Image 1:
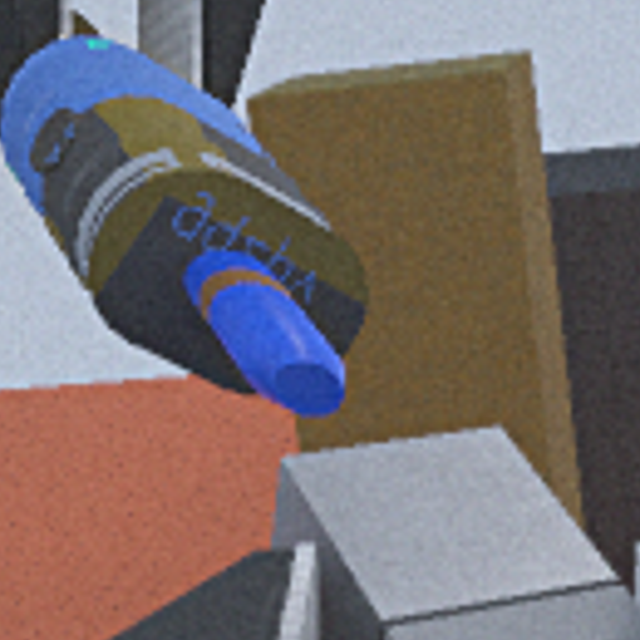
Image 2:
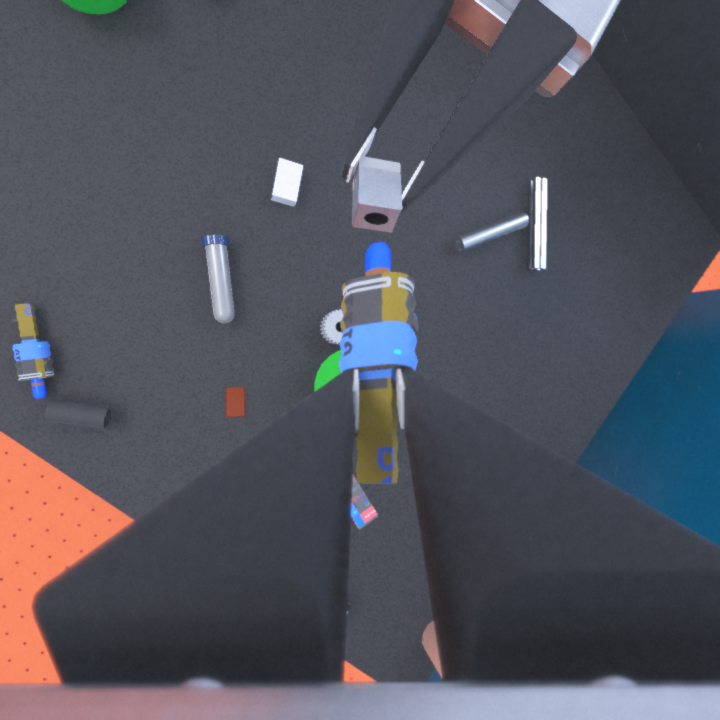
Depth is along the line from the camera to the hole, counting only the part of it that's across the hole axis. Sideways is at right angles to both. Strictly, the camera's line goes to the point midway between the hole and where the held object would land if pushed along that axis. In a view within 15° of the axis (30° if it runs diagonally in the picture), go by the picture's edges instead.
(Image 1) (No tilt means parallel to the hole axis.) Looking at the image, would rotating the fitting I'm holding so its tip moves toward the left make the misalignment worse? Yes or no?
No

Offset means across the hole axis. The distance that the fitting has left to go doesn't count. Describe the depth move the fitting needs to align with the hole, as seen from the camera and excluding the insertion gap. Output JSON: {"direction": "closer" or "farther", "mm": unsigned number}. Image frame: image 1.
{"direction": "farther", "mm": 1}

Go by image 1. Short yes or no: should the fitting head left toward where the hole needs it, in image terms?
Yes

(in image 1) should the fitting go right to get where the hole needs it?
no

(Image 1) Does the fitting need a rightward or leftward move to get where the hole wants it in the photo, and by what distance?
Leftward, 1 mm

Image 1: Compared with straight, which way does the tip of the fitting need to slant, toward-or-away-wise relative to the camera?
Away from the camera

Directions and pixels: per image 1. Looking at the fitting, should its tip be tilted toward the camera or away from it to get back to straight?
away

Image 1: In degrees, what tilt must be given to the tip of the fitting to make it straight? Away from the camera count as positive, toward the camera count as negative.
+3°
